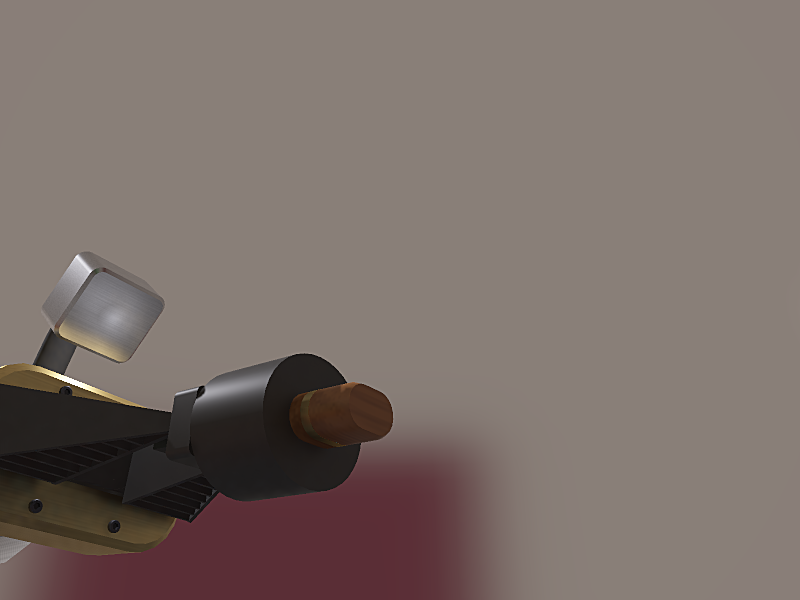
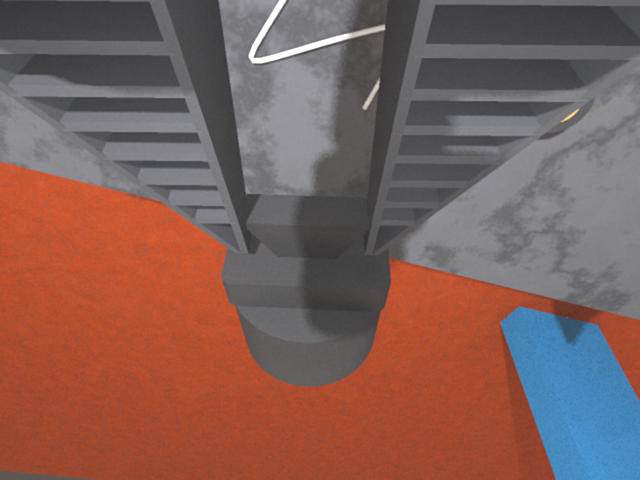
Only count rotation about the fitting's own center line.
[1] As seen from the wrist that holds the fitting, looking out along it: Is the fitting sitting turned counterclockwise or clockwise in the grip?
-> Clockwise
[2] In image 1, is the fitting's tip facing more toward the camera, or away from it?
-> Toward
